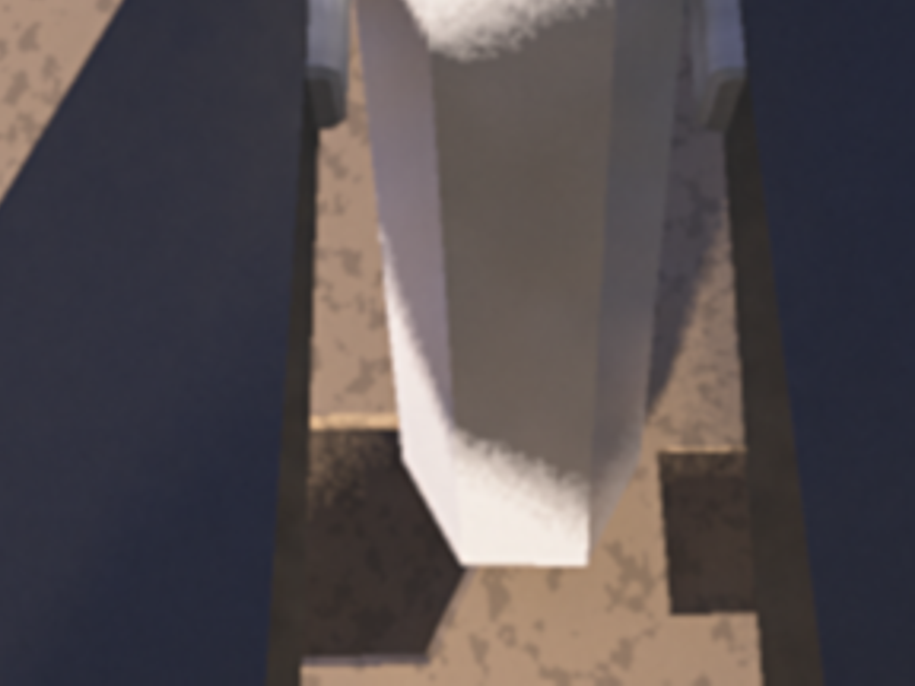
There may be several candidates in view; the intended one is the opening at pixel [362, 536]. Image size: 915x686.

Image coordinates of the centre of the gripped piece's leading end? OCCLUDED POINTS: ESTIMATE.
(521, 462)
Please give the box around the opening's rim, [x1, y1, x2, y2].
[247, 422, 477, 657]
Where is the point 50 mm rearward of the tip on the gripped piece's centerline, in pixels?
(519, 142)
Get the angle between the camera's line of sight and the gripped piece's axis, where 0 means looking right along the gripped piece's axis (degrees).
24°
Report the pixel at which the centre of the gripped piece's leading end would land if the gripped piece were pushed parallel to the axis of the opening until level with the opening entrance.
(521, 466)
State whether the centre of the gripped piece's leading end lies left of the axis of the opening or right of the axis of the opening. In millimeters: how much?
right, 14.4 mm
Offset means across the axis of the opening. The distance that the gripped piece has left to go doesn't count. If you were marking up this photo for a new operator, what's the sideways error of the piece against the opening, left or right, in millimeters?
Right, 14.4 mm
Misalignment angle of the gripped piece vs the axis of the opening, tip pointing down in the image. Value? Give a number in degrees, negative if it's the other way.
17
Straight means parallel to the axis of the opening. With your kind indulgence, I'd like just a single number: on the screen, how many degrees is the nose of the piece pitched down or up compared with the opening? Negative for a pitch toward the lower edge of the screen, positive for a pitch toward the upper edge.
-17°
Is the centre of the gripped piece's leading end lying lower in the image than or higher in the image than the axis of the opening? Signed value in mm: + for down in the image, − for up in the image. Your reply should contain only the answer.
-5.7
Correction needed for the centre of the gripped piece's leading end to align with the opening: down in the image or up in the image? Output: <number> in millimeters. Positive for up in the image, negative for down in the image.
-5.7
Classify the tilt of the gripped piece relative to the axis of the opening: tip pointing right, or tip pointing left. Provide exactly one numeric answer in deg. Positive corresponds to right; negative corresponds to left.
1
